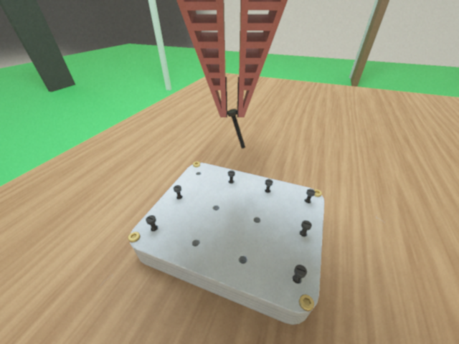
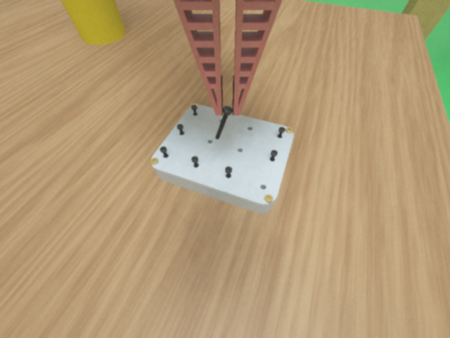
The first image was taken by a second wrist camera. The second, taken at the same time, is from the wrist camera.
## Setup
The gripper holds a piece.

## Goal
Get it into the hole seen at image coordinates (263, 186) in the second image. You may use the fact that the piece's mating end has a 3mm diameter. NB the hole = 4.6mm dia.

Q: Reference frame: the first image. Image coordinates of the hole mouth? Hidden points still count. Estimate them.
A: [198, 173]
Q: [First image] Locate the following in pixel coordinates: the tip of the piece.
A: [243, 147]
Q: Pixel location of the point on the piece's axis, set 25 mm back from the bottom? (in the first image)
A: [231, 110]
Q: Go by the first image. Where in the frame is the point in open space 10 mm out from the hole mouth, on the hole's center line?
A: [197, 163]
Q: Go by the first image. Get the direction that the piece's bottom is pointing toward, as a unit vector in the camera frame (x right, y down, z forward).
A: [0.29, 0.73, 0.61]
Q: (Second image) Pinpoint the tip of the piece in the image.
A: [217, 138]
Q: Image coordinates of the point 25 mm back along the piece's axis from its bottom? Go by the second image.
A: [228, 108]
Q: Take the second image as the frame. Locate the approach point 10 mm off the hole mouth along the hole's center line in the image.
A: [265, 179]
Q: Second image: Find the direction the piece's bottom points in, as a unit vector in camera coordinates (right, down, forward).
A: [-0.29, 0.52, 0.80]
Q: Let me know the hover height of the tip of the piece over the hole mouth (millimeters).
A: 35 mm
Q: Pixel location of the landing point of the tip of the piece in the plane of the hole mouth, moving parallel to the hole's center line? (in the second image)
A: [219, 168]
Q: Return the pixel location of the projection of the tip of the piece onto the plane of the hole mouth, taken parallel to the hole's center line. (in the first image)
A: [241, 187]
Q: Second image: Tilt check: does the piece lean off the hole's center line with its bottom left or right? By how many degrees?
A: left, 17°
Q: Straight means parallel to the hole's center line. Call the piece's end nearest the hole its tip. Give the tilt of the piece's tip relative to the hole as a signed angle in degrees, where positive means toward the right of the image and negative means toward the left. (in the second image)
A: -17°
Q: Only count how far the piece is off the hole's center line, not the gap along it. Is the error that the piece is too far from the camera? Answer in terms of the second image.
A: Yes
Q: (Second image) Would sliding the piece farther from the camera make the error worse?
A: Yes
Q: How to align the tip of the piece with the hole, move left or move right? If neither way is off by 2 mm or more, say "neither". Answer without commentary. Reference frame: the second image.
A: right
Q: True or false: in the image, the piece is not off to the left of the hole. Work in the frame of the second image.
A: False
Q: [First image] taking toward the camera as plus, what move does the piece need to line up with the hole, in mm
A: -20 mm
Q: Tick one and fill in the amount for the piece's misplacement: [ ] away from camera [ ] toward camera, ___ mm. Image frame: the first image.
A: Toward camera, 20 mm
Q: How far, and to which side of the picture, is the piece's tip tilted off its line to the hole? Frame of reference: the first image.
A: 17° to the right
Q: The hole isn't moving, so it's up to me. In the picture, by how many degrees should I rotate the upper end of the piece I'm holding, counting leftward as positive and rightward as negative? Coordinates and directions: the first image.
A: -17°
